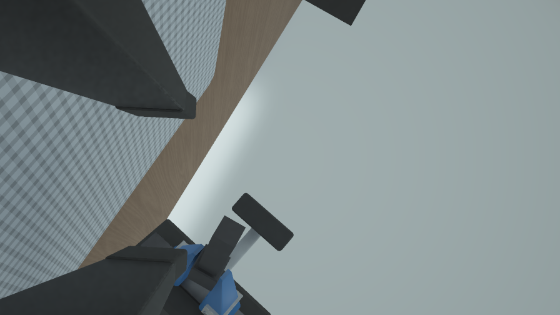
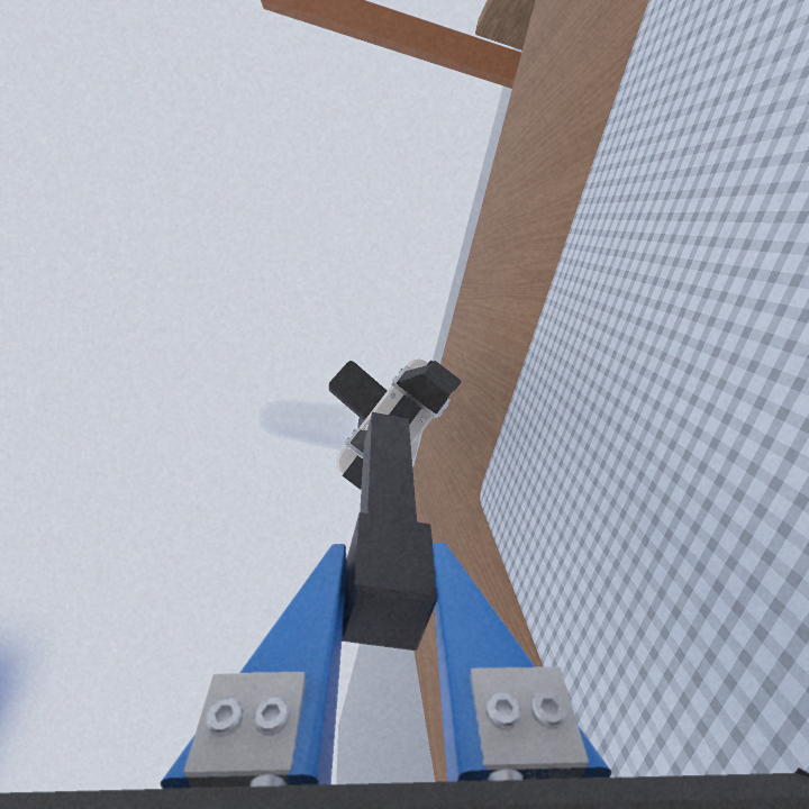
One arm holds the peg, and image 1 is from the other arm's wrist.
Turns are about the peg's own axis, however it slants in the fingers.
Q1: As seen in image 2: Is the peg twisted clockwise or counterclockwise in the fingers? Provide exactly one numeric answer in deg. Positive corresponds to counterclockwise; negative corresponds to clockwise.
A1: -14
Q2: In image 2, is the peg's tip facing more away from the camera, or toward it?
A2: away
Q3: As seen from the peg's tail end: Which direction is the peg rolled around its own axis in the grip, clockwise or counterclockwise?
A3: clockwise
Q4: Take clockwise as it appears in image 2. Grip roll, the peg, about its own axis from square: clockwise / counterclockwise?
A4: clockwise
